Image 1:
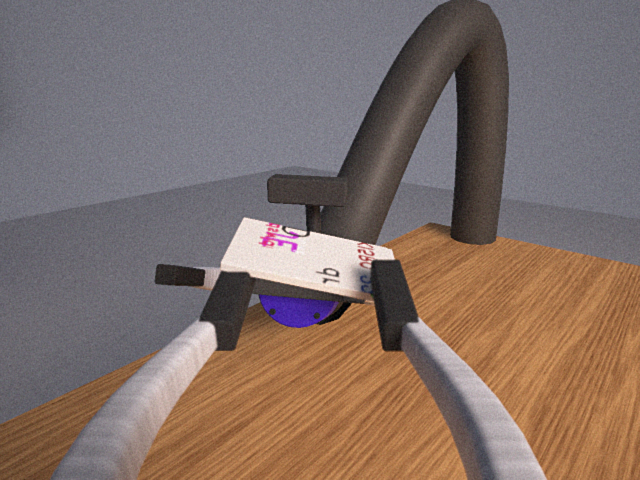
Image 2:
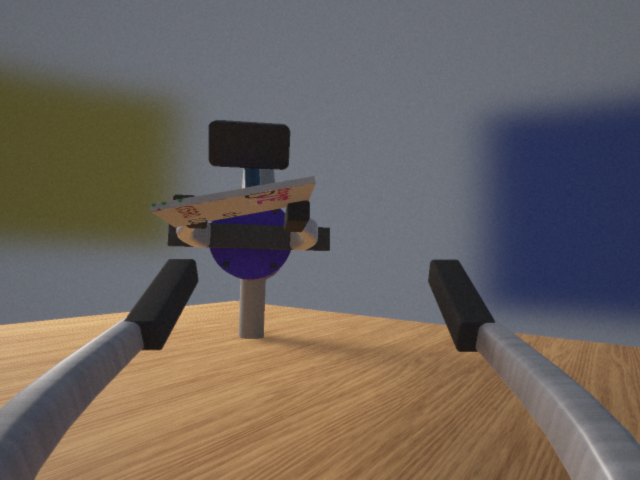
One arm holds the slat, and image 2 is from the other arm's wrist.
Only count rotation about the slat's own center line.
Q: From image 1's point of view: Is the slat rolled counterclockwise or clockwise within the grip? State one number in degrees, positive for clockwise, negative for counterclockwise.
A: 12.7
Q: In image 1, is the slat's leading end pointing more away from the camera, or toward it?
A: away
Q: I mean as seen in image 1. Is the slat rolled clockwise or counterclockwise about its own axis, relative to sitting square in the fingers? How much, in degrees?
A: clockwise, 12.7°
